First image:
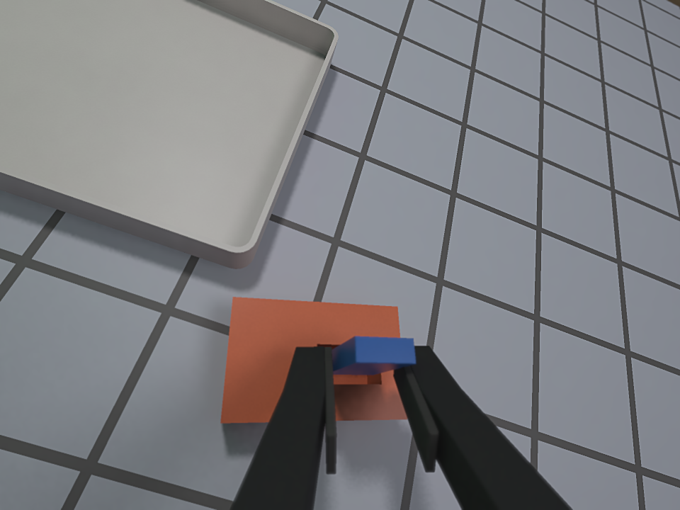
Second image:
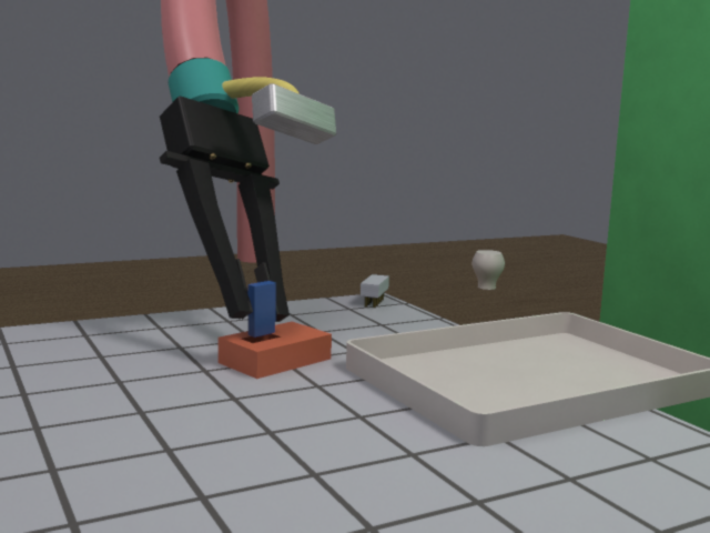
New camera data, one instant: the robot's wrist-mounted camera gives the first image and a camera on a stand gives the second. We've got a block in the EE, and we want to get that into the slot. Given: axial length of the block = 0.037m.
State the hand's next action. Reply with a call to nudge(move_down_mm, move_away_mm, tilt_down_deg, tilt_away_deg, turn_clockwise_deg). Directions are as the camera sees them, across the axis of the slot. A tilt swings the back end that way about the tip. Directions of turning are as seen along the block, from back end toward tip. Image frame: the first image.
nudge(-0.1, 1.0, 0, 0, 0)
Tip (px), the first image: (349, 364)
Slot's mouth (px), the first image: (349, 364)
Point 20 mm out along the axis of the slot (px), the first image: (366, 357)
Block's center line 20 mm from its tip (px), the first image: (366, 357)
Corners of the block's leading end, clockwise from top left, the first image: (325, 353), (371, 354), (372, 375), (325, 374)
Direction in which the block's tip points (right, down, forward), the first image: [-0.26, 0.38, 0.89]
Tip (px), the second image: (261, 333)
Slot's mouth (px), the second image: (260, 337)
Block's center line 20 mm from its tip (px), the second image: (261, 306)
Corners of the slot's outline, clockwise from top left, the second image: (239, 338), (268, 332), (281, 336), (252, 343)
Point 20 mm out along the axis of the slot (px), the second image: (261, 310)
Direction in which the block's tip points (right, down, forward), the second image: [-0.03, 0.98, 0.20]
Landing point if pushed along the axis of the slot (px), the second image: (261, 337)
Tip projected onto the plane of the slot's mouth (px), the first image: (347, 365)
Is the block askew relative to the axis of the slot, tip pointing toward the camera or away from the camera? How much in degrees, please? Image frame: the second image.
0°
